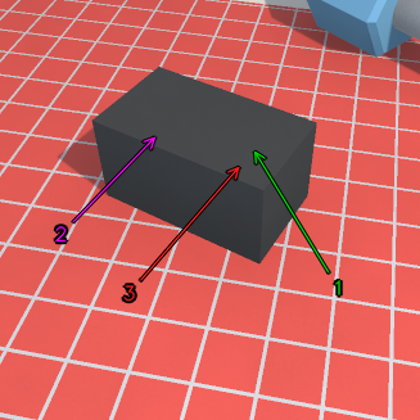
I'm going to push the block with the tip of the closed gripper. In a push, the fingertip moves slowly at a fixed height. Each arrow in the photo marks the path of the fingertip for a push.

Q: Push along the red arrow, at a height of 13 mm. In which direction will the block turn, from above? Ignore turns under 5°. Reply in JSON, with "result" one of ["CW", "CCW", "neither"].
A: {"result": "CCW"}
